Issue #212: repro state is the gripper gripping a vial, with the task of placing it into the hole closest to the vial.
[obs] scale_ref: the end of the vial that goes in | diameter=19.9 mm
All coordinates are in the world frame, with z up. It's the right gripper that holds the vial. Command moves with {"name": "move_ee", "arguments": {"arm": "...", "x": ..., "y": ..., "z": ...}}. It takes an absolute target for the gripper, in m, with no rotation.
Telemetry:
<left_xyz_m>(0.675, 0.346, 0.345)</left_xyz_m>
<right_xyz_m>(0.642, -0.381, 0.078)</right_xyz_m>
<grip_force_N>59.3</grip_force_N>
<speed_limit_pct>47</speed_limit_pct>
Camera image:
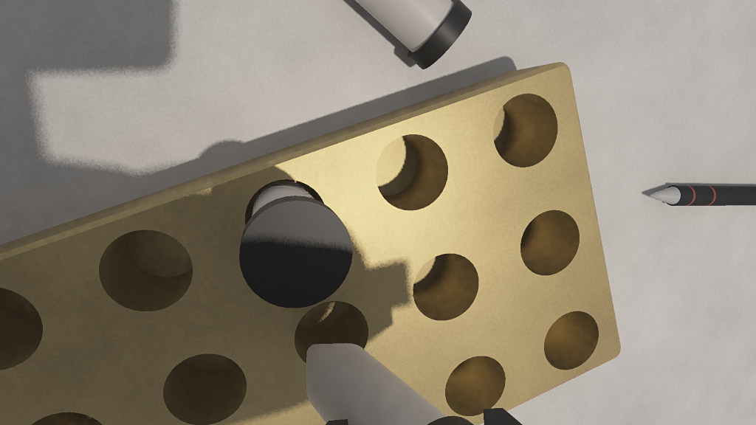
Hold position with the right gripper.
{"name": "move_ee", "arguments": {"arm": "right", "x": 0.642, "y": -0.381, "z": 0.078}}

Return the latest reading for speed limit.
47%

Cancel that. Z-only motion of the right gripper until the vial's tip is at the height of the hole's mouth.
{"name": "move_ee", "arguments": {"arm": "right", "x": 0.642, "y": -0.381, "z": 0.075}}
